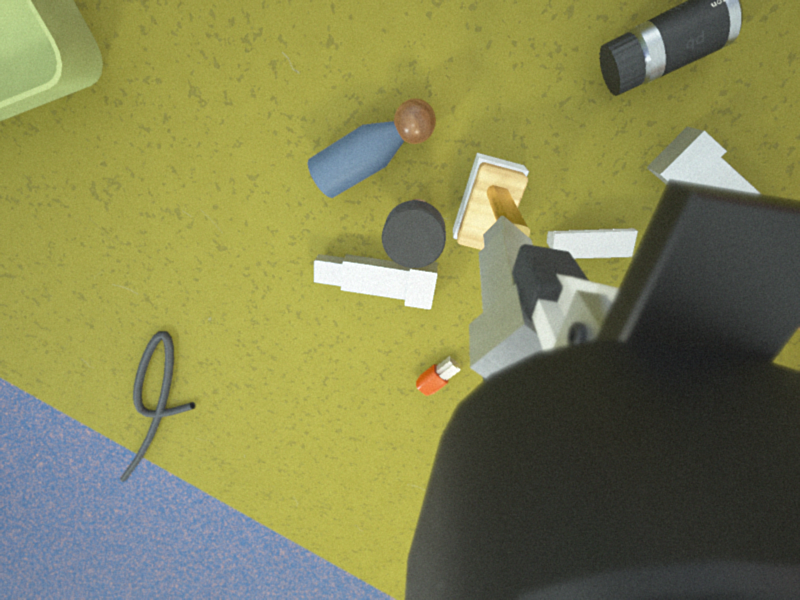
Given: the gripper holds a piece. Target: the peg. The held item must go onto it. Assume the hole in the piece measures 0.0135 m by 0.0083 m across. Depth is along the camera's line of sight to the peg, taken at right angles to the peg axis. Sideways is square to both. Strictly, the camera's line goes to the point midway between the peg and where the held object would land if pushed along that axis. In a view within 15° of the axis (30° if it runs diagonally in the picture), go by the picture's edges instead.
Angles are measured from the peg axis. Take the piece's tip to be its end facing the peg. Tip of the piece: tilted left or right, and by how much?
Right by 4°
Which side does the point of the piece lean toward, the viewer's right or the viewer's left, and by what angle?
The viewer's right, 4°
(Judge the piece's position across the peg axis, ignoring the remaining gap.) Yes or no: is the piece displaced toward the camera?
Yes
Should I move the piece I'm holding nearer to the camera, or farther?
I should move it farther.
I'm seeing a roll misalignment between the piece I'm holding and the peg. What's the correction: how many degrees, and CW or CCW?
24° CCW
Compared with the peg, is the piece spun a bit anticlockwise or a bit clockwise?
clockwise
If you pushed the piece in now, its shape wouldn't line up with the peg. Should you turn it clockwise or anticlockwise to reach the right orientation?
Turn it anticlockwise.
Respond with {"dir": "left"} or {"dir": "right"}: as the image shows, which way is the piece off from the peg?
{"dir": "left"}
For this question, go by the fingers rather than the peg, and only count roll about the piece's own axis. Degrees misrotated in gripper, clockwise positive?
+30°
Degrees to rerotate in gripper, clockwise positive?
-30°
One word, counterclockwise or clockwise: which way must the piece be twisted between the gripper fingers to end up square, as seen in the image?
counterclockwise
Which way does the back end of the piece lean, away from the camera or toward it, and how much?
Away from the camera, 2 degrees.
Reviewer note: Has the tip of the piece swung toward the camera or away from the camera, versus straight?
The tip has swung 2° toward the camera.
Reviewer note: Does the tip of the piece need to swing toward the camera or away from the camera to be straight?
The tip needs to swing 2° away from the camera.
